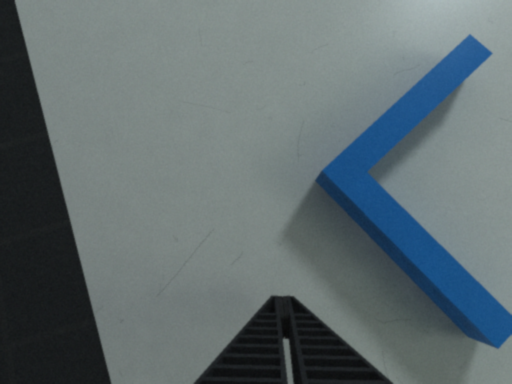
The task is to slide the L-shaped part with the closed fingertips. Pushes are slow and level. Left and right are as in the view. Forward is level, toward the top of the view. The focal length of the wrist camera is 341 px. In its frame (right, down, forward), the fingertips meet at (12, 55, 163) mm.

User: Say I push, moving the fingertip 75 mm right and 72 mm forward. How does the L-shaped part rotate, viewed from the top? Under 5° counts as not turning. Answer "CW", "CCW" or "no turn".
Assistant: no turn

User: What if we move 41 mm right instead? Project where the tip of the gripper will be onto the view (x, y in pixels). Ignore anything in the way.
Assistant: (367, 306)
